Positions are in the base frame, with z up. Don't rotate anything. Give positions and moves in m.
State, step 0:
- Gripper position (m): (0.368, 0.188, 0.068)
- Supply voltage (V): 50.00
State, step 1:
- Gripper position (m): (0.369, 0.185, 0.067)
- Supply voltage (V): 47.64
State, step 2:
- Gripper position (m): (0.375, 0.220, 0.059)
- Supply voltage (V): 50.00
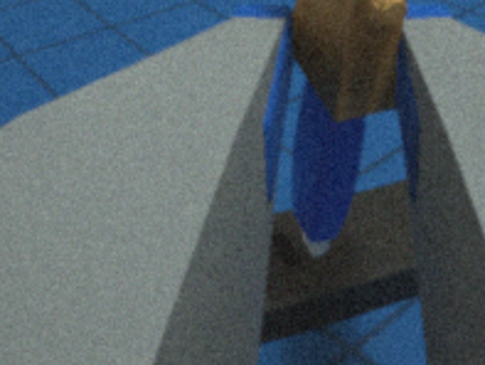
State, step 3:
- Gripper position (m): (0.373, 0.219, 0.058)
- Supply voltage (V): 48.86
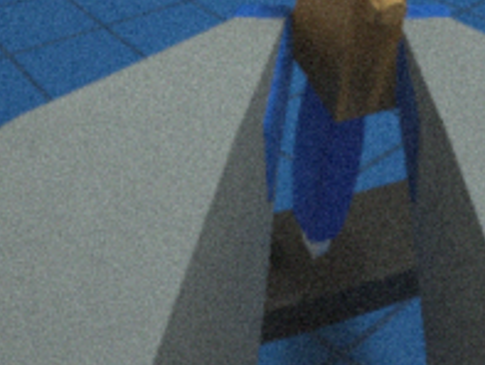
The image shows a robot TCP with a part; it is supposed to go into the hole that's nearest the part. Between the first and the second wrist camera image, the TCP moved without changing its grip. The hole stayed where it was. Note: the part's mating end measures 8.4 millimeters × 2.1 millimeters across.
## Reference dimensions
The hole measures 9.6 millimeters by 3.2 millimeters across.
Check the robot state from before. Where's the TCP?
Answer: (0.373, 0.219, 0.058)

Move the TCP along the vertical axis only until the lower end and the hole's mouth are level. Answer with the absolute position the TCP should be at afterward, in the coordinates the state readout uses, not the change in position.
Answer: (0.373, 0.219, 0.055)
